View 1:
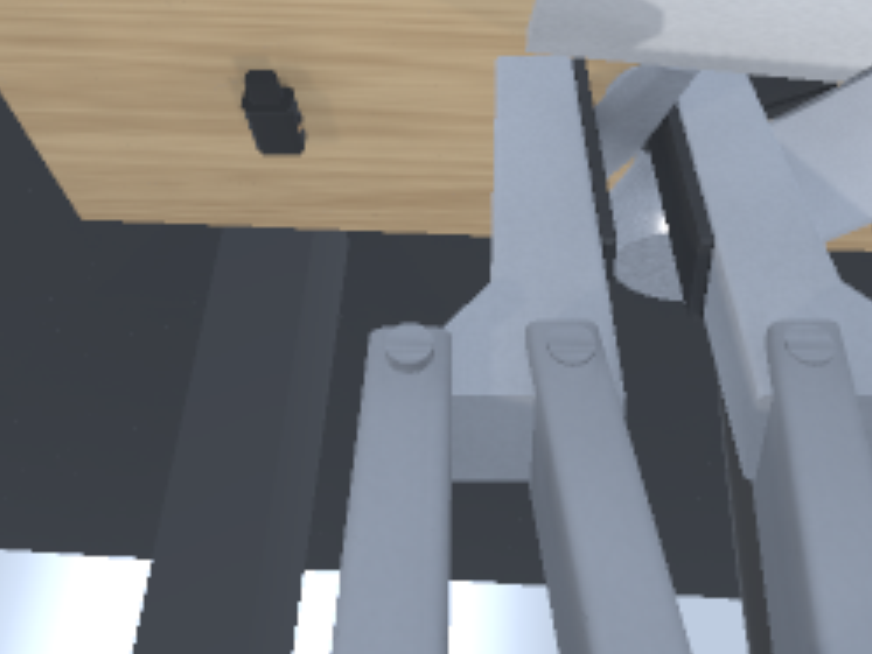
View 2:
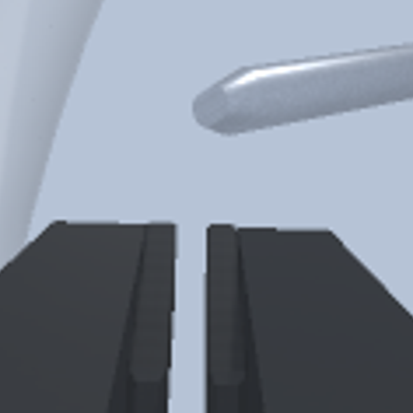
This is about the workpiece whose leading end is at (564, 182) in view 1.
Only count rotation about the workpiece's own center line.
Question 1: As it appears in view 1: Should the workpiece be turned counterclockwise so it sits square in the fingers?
Yes
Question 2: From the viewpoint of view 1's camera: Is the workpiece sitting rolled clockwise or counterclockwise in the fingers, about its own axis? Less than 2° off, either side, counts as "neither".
Clockwise
